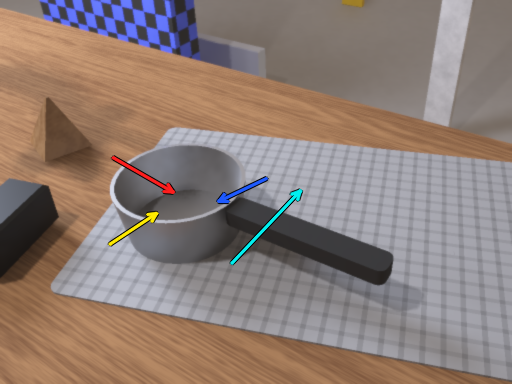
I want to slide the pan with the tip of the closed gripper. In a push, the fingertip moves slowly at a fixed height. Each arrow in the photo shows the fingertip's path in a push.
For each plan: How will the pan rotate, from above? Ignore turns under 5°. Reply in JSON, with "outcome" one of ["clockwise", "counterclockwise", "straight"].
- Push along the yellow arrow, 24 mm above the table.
{"outcome": "clockwise"}
